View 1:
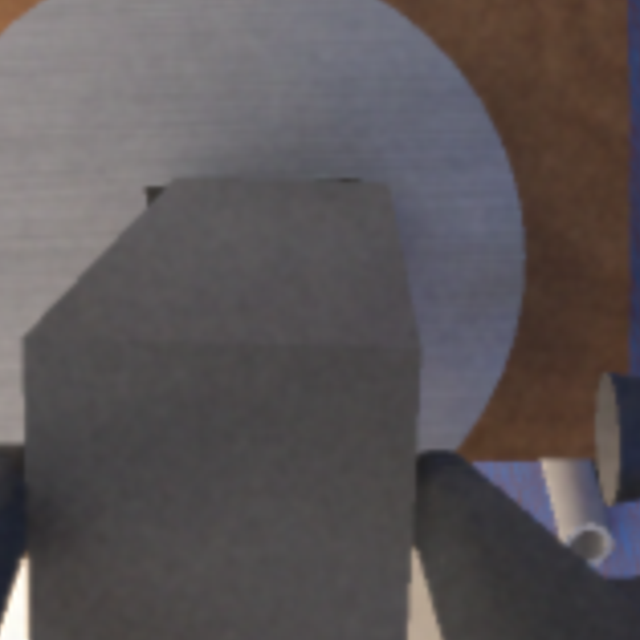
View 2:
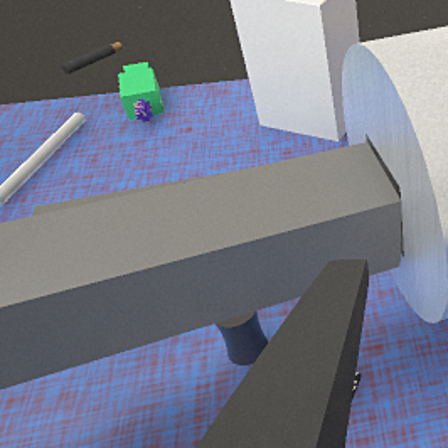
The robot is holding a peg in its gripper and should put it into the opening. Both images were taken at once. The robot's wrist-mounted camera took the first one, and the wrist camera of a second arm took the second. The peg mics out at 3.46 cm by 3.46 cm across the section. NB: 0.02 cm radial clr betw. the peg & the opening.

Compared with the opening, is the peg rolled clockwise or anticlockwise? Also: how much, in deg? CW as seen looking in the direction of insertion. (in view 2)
3.3 degrees clockwise
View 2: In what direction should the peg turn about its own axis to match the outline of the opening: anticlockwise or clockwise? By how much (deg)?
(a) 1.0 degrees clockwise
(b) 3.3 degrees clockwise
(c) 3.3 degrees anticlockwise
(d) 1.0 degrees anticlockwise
c
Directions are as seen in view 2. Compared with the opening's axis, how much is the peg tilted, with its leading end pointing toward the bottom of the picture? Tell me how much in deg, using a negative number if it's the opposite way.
1.5
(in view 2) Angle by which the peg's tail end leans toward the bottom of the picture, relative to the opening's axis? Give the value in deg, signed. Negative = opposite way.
-1.5
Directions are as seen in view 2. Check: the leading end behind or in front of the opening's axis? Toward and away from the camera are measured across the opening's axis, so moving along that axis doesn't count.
behind
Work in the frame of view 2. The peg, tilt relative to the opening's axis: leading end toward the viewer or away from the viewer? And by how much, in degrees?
1.3 degrees away
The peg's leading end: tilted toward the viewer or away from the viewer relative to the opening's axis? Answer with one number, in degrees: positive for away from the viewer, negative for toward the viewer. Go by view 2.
1.3
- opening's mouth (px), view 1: x=256, y=287
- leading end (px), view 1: x=279, y=284
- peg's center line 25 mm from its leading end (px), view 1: x=272, y=311
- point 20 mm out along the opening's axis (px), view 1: x=254, y=308
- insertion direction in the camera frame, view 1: [0.04, -0.26, 0.97]
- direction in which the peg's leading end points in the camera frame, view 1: [0.07, -0.26, 0.96]
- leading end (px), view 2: x=383, y=204
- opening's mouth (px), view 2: x=384, y=195
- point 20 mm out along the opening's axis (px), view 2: x=333, y=210
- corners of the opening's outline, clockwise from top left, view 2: x=365, y=132, x=400, y=187, x=404, y=258, x=372, y=202
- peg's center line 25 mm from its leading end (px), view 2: x=319, y=221
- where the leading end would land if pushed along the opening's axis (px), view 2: x=385, y=203
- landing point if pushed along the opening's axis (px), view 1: x=279, y=283
